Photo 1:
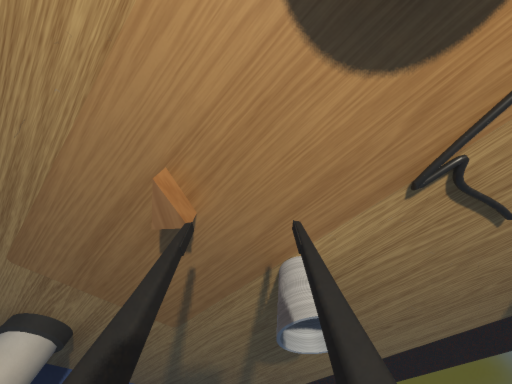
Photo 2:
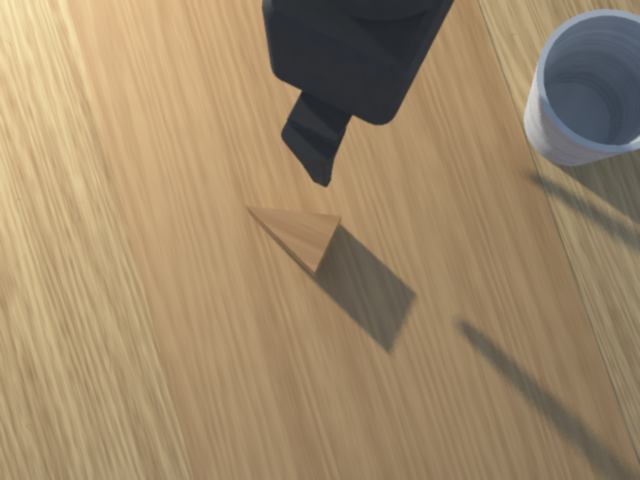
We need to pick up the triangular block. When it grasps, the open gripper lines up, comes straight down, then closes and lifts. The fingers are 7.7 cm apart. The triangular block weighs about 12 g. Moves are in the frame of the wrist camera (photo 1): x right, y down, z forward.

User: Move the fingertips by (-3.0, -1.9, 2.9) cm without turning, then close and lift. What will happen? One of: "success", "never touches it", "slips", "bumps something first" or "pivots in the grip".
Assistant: bumps something first

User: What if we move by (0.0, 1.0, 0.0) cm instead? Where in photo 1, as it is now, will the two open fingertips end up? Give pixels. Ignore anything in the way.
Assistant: (193, 239) and (292, 238)

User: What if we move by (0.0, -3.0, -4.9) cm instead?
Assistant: (158, 184) and (312, 181)

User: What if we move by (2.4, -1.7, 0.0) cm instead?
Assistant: (224, 203) and (323, 202)

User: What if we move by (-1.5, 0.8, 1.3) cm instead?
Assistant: (180, 233) and (271, 231)

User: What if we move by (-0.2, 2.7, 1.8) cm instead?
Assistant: (197, 253) and (285, 252)

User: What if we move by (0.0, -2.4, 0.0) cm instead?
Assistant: (193, 195) and (292, 194)
